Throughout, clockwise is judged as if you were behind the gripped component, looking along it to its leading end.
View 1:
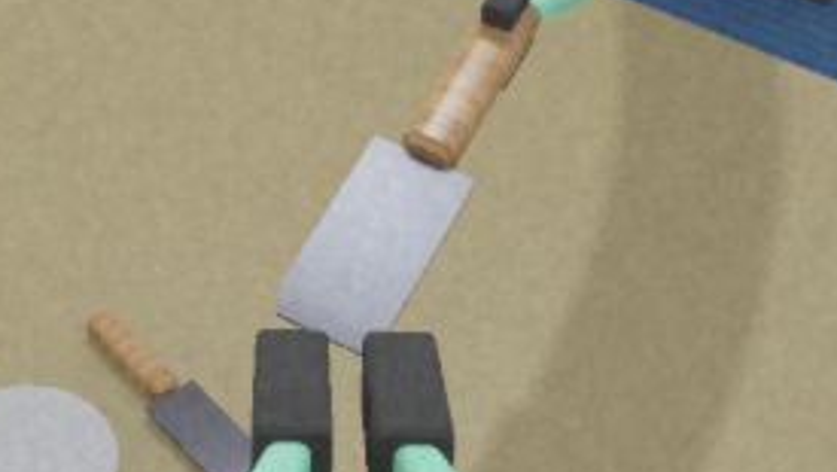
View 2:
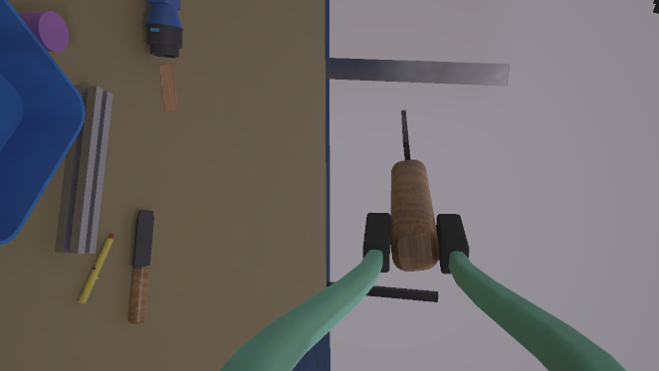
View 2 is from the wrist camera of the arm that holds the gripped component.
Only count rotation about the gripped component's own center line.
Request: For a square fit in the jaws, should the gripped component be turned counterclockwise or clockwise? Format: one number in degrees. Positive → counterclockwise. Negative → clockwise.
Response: -7

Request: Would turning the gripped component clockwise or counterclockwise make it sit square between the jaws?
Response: Clockwise
